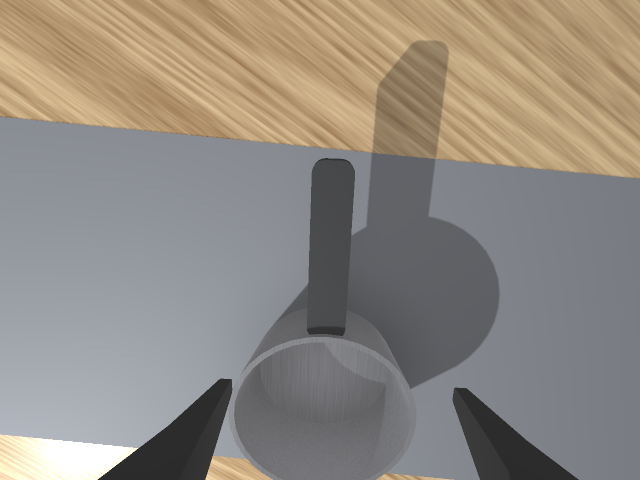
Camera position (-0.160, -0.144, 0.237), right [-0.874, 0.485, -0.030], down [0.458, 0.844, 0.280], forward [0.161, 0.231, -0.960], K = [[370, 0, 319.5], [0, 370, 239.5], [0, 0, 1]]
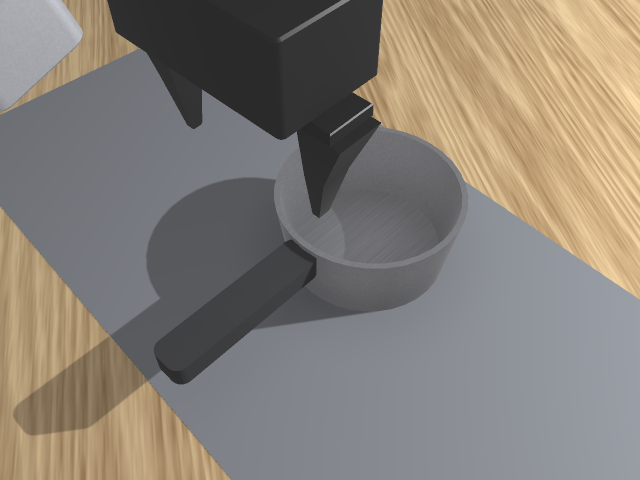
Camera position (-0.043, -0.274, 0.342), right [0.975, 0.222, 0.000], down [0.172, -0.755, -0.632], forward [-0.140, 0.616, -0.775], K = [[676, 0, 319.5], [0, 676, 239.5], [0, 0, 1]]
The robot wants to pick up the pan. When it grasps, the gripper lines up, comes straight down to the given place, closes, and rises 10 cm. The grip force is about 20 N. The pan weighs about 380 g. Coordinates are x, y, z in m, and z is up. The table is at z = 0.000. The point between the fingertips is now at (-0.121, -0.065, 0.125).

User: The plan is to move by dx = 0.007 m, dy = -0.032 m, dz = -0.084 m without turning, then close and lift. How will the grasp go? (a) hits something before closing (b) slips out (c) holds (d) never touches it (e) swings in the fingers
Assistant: e
